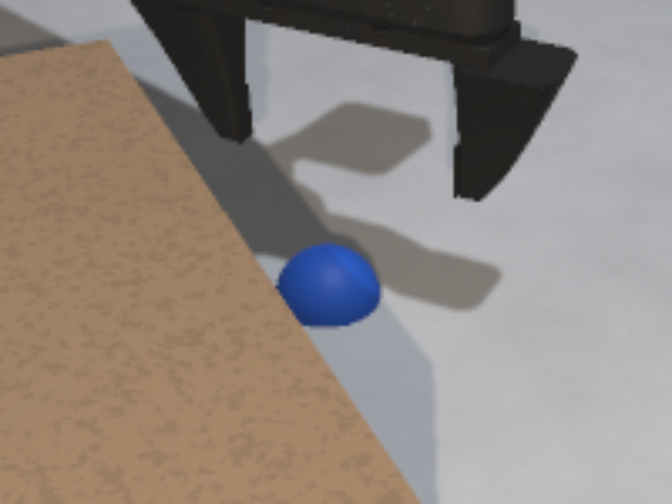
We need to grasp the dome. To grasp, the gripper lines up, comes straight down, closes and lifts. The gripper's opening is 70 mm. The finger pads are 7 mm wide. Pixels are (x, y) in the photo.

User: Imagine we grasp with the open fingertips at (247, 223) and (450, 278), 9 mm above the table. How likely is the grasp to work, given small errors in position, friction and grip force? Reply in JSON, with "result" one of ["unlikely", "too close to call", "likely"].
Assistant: {"result": "unlikely"}
